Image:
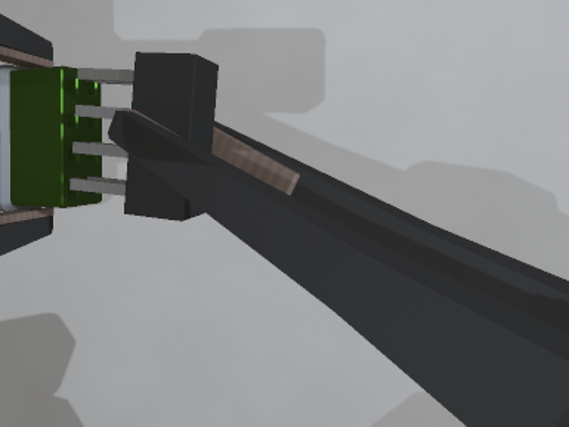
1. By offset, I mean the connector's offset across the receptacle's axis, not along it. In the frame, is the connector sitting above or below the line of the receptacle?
Above
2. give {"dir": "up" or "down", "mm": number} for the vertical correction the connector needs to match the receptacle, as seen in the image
{"dir": "down", "mm": 1.8}
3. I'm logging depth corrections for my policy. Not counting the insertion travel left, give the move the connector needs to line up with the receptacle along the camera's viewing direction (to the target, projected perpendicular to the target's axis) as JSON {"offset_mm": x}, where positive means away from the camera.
{"offset_mm": 6.5}
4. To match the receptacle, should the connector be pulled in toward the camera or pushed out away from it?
Pushed out
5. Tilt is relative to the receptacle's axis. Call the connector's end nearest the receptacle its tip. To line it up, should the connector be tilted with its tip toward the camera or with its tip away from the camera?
Tilt it 8° with its tip away from the camera.
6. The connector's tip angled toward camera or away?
toward
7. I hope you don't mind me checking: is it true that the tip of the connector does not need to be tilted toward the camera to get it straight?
Yes
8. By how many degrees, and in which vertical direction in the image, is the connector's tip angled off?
5° up
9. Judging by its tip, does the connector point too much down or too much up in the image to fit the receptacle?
up
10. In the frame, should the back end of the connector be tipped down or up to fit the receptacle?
up
